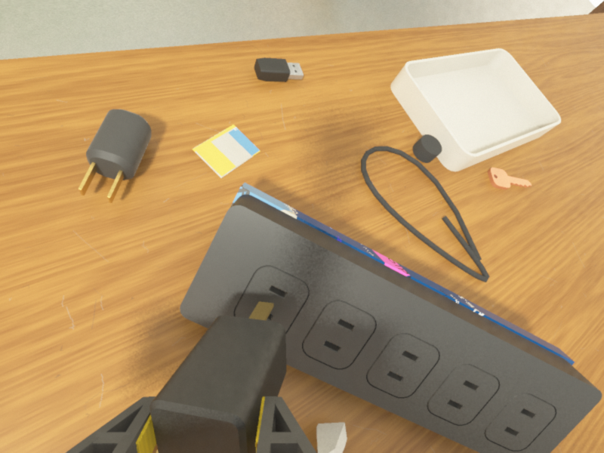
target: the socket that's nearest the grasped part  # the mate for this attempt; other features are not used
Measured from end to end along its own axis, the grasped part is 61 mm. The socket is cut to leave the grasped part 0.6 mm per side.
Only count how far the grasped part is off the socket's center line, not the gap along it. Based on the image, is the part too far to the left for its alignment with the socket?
Yes
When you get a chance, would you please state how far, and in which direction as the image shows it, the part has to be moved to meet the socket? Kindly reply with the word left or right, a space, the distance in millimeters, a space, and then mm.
right 0.7 mm
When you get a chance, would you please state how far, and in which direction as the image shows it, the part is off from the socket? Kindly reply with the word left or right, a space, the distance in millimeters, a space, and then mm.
left 0.7 mm
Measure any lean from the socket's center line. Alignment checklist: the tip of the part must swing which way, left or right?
left
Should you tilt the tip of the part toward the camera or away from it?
away
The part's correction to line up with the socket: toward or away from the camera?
Toward
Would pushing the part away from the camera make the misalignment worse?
Yes
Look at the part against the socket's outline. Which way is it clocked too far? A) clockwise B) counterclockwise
B
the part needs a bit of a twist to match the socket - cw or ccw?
cw
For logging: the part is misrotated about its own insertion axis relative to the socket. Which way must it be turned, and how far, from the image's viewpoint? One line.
clockwise 29 degrees
